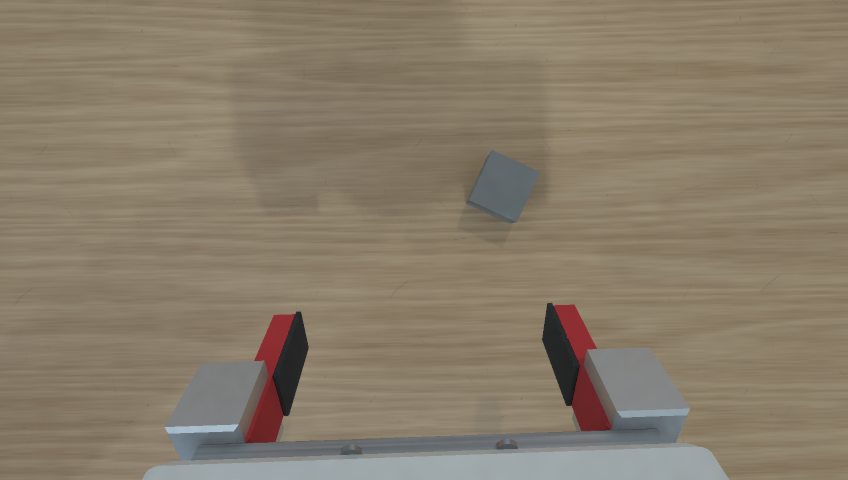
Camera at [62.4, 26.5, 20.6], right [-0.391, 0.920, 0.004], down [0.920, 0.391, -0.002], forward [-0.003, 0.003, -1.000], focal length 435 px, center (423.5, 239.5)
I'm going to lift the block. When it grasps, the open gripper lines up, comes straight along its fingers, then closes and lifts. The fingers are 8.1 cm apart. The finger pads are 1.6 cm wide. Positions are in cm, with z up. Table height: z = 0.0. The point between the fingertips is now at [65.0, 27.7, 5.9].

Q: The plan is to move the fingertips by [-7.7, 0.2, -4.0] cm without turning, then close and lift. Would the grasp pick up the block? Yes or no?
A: No

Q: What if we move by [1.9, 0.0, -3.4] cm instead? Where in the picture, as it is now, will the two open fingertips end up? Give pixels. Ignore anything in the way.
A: [309, 355] and [503, 348]

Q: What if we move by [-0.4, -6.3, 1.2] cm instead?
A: [112, 247] and [373, 238]

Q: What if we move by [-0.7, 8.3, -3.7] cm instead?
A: [515, 372] and [705, 366]
